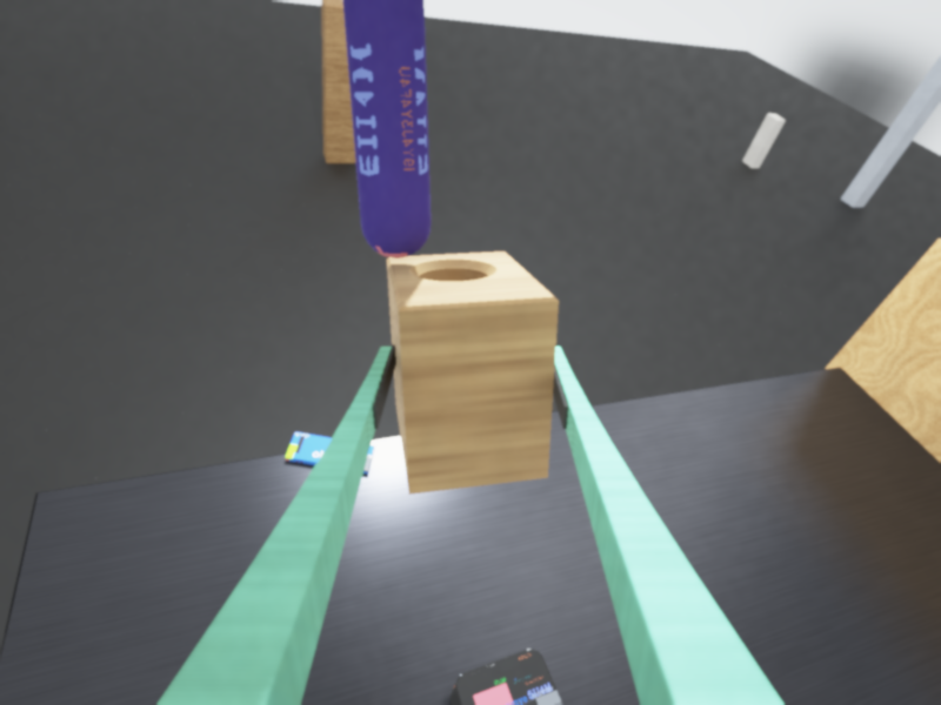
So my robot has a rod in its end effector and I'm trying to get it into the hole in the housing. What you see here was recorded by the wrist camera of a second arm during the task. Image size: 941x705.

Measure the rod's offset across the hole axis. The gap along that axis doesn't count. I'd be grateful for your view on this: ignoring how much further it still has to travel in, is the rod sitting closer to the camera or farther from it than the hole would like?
farther
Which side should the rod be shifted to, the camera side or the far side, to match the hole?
The camera side, 5.0 mm.
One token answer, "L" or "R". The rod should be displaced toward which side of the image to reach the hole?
R
